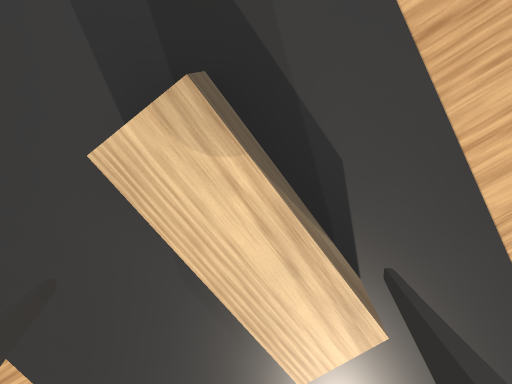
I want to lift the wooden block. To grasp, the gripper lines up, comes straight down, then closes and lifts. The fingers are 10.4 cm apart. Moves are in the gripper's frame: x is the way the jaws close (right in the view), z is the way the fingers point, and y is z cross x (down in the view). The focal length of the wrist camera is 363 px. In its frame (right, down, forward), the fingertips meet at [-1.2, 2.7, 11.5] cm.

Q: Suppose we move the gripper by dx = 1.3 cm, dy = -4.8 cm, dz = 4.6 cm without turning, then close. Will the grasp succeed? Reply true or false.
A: false

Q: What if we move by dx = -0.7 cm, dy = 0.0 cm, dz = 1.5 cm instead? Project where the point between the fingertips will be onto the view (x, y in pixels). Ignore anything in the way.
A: [204, 255]

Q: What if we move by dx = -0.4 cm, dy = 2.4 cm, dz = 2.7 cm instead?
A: [219, 292]

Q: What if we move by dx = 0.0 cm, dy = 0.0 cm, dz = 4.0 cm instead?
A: [227, 224]

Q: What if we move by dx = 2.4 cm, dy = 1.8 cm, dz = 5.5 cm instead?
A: [282, 244]
